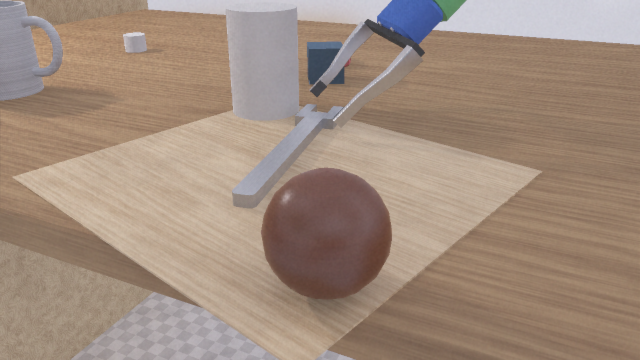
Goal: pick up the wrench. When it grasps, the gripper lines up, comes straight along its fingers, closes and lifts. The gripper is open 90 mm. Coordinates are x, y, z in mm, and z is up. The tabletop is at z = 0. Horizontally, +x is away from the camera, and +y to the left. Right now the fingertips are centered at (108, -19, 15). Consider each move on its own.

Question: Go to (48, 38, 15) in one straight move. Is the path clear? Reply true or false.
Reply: false

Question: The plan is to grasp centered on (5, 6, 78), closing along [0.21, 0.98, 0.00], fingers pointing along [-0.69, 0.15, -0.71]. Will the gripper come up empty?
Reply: Yes.

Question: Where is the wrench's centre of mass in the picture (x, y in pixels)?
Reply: (295, 142)

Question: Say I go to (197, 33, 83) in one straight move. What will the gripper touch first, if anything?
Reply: The cylinder
